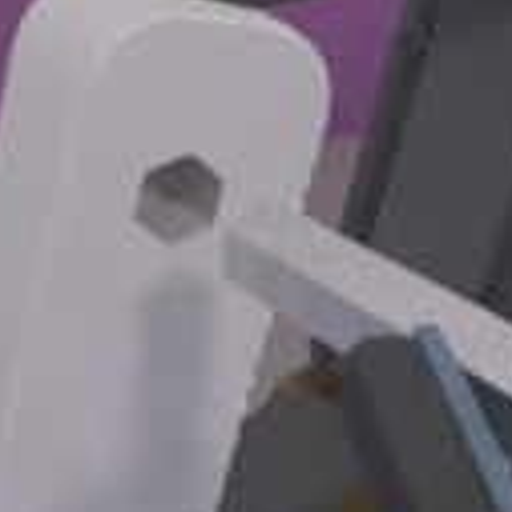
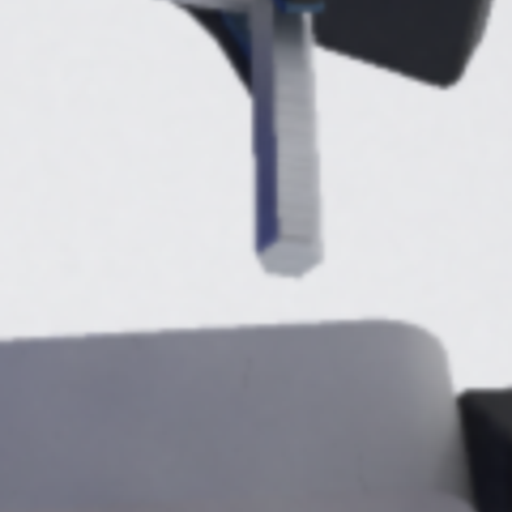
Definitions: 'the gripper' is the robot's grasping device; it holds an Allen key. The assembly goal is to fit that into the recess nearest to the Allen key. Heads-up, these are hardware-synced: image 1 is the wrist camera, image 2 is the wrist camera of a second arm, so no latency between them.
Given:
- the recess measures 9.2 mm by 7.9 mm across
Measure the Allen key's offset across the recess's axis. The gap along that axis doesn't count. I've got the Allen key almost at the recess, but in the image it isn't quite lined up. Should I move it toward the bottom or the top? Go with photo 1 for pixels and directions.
bottom
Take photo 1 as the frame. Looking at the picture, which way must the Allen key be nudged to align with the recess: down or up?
Down
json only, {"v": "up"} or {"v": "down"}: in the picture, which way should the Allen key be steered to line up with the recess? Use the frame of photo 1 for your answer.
{"v": "down"}
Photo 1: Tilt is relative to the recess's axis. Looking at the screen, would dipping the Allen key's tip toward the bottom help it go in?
No
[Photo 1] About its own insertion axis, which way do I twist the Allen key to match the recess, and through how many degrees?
Clockwise, through 12 degrees.
